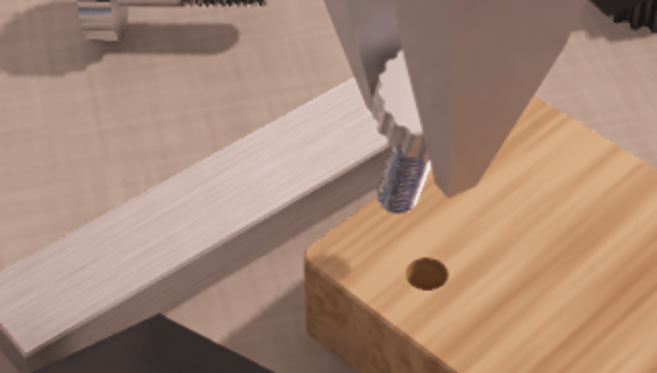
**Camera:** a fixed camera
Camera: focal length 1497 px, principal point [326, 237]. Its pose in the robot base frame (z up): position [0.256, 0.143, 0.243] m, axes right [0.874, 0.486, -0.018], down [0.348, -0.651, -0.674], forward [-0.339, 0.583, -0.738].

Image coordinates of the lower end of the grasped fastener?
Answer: [396, 197]
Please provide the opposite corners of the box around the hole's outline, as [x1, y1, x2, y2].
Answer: [405, 257, 448, 290]
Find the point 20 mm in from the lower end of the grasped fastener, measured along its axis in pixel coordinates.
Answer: [416, 142]
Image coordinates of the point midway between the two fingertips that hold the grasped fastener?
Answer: [420, 150]
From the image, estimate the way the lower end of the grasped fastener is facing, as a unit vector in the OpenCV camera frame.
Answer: [-0.14, 0.47, 0.87]
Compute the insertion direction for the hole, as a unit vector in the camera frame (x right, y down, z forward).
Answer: [0.02, 0.67, 0.74]
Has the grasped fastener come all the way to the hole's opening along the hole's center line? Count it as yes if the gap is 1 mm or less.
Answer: No
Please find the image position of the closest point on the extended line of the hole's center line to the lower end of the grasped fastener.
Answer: [429, 221]
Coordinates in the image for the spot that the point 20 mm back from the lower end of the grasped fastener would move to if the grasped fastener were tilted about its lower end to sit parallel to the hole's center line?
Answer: [397, 120]
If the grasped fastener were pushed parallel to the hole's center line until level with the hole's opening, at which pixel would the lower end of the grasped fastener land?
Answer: [394, 249]
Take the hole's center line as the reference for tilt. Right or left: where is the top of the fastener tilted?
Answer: right
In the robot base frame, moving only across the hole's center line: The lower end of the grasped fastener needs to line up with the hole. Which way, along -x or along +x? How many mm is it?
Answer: +x, 8.4 mm
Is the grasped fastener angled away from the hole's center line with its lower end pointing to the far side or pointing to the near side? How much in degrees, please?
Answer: Far side, 14 degrees
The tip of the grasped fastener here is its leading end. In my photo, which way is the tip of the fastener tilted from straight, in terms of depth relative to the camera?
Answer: Away from the camera
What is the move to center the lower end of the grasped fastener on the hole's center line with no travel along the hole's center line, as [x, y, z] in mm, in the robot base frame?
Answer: [8.4, -2.7, 0.0]
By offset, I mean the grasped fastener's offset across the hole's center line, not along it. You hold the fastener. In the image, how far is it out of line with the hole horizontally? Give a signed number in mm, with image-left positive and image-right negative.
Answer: +6.4 mm
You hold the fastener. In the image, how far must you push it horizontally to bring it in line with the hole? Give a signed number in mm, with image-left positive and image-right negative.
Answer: -6.4 mm
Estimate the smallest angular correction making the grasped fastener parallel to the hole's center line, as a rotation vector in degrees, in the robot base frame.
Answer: [-8, -15, 0]
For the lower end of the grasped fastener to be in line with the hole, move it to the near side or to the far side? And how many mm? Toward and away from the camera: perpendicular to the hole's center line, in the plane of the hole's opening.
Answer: Near side, 6.0 mm
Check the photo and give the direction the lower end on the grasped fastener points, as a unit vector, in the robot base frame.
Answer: [-0.26, 0.14, -0.96]
